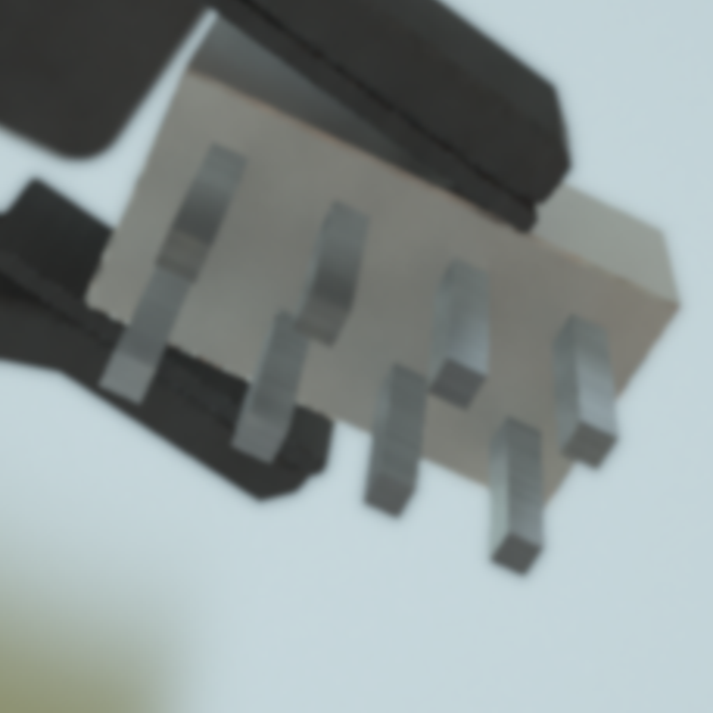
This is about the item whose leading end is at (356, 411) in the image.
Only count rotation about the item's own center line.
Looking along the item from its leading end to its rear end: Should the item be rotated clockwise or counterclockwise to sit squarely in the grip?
clockwise
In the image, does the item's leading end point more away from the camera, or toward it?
toward
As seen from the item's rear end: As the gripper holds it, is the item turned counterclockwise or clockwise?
clockwise
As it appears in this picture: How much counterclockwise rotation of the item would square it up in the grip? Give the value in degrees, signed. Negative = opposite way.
-10
